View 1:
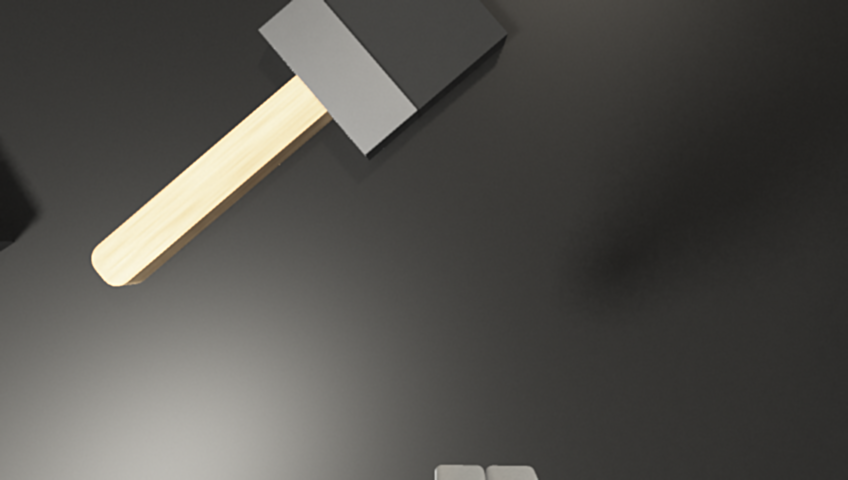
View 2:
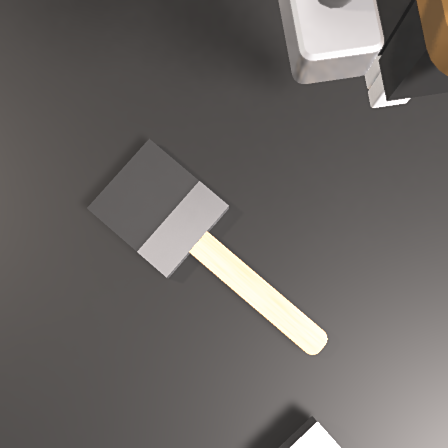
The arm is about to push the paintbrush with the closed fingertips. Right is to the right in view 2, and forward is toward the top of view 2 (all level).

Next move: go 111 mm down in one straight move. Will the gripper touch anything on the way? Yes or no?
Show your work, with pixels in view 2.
Path of the gripper's tip: [385, 87] to [347, 140]
Height above the table: 98 mm to -12 mm
After 99 mm, a finger hits the table at [338, 137].
Answer: Yes
